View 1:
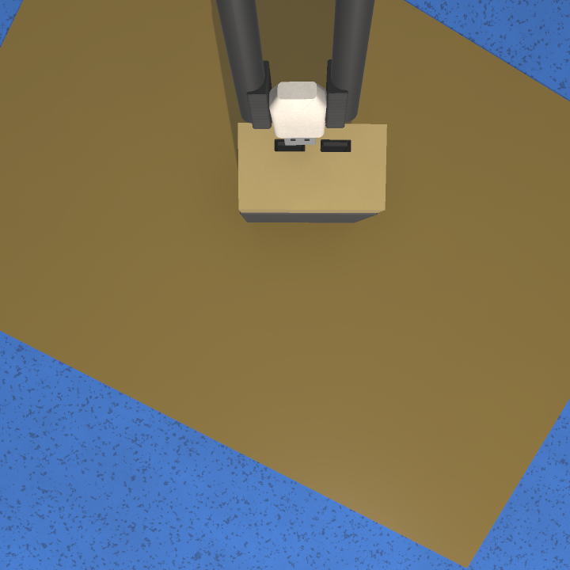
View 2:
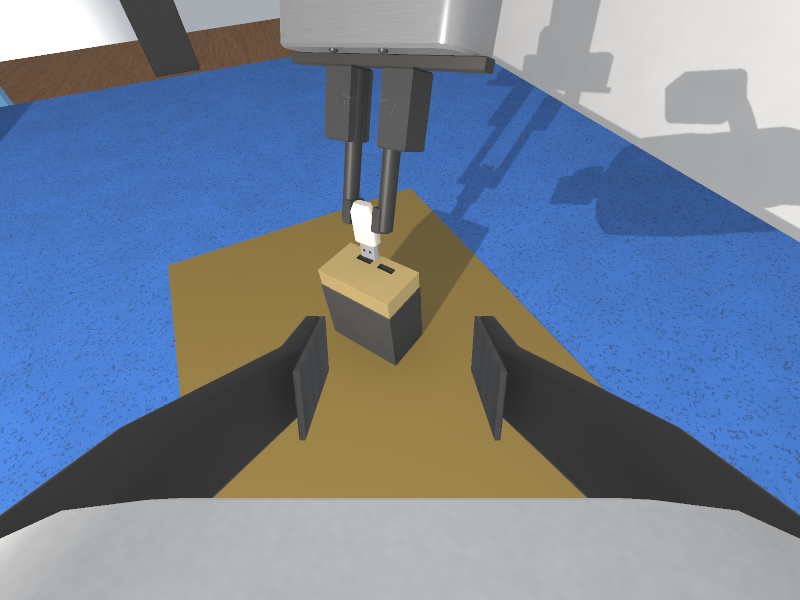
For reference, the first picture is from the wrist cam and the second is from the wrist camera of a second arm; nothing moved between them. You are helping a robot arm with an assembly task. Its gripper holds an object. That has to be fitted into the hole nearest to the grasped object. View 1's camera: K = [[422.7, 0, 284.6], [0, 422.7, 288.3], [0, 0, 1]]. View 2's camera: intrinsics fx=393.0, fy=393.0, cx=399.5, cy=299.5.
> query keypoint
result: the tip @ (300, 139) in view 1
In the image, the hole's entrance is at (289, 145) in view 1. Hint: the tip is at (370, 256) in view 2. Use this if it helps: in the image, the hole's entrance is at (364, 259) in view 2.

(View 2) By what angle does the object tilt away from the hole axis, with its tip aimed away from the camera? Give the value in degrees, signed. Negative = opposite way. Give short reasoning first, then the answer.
Tip at (370, 256)
30 mm back along its center line: (364, 216)
If it were straight, that would be at (364, 220)
The difference has a component of 3.9 px farther from the camera
At about 0.94 px/mm, that's 3.9 / 0.94 = 4.1 mm
Its rear end leans asin(4.1 / 30) = 8° that way, so its tip points closer to the camera
Final answer: -8
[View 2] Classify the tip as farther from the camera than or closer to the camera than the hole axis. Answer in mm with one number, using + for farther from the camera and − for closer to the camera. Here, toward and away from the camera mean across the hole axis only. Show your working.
View 2: tip at (370, 256), hole at (364, 259)
View 1: tip at (300, 139), hole at (289, 145)
Let g be the gap along the axis, d the offset away from view 2's camera, and s the offset to the right in view 2
s ≈ 4.0 mm
In view 2 it looks 0.9 mm out along the axis: 0.76 g + 0.65 d - 0.01 s = 0.9
In view 1 it looks 3.7 mm across the axis (right is positive): -0.82 d + 0.57 s = 3.7
Solving: g = 2.7 mm, d = -1.7 mm
Final answer: -1.7
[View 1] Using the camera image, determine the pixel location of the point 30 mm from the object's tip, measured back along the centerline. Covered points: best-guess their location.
(298, 104)
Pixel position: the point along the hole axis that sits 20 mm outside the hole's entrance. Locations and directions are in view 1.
(292, 130)
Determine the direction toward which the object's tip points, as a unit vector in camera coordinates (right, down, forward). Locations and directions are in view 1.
[0.06, 0.02, 1.00]
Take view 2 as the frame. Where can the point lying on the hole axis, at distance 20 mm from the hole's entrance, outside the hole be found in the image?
(360, 235)
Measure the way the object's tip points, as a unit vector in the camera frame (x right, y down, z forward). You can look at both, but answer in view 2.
[0.08, 0.77, 0.63]
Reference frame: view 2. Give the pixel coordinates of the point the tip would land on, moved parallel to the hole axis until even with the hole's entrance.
(370, 259)
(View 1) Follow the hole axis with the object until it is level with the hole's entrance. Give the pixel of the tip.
(300, 141)
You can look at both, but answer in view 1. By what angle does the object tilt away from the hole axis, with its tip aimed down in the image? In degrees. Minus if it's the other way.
6
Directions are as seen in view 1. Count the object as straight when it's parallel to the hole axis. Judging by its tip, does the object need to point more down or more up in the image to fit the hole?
up
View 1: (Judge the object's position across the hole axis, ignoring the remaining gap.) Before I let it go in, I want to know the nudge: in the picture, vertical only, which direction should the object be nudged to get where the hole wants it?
Down
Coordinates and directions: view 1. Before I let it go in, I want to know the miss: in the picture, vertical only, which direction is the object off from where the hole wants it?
Up
